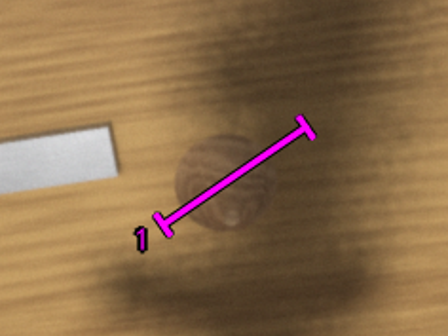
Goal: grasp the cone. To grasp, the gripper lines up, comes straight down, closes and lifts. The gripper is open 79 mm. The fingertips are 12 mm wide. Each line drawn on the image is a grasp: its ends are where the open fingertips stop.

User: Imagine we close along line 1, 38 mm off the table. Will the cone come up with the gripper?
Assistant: No.
